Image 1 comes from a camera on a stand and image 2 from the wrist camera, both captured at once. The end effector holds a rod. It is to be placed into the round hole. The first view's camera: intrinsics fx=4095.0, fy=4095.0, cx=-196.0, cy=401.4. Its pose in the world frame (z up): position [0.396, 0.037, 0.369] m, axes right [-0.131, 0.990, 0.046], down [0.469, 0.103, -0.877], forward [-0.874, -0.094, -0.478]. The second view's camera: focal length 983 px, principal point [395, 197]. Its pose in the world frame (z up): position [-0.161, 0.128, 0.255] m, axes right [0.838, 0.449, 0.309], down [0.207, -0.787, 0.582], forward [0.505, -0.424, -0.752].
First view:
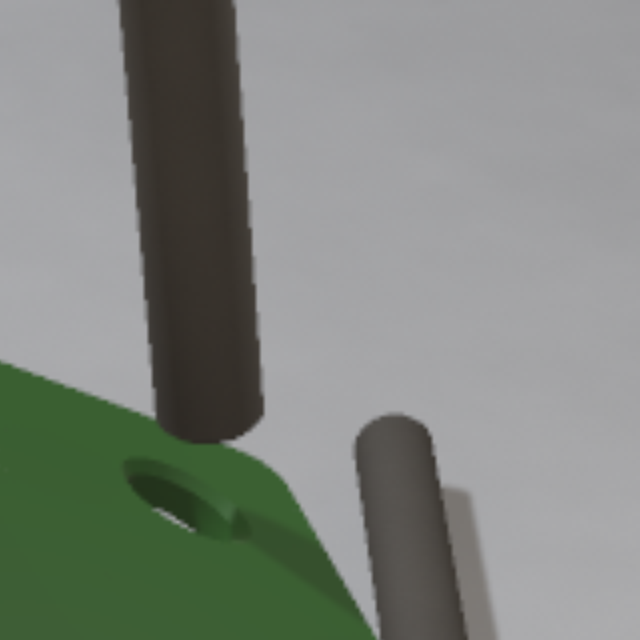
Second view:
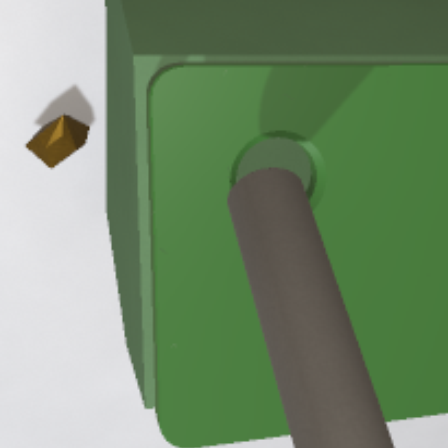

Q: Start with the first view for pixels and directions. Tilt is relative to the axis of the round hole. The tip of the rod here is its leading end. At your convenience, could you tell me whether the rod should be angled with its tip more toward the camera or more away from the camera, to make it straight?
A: Toward

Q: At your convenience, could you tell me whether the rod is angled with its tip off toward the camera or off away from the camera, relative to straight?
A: Away

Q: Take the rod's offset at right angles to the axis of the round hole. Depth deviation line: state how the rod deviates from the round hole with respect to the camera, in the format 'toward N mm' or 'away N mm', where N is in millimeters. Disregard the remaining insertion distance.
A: away 4 mm

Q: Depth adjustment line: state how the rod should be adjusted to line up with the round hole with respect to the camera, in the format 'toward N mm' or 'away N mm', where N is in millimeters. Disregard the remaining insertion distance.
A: toward 4 mm

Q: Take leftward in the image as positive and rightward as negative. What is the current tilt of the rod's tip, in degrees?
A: -29°
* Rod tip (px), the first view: [210, 419]
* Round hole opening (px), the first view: [186, 499]
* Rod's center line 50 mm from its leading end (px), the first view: [183, 89]
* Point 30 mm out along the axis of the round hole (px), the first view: [296, 314]
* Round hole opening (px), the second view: [279, 179]
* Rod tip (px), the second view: [264, 191]
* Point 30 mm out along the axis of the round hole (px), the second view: [321, 210]
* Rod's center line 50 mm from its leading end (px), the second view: [334, 418]
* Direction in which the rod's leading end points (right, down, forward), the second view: [-0.30, -0.71, 0.63]
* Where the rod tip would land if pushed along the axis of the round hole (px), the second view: [253, 182]
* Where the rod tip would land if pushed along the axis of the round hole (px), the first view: [174, 479]
